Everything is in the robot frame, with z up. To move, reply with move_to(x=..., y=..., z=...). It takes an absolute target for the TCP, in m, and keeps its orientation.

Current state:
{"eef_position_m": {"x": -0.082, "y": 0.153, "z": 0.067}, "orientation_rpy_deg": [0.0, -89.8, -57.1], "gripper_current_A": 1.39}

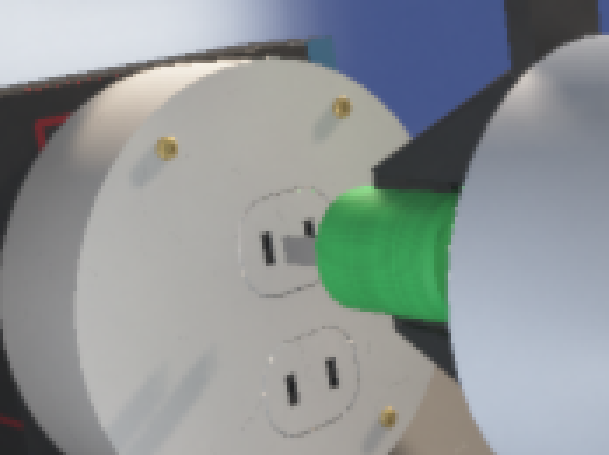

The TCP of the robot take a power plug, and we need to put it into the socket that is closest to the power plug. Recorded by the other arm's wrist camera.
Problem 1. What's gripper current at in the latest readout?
1.39 A

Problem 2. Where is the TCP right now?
{"x": -0.082, "y": 0.153, "z": 0.067}
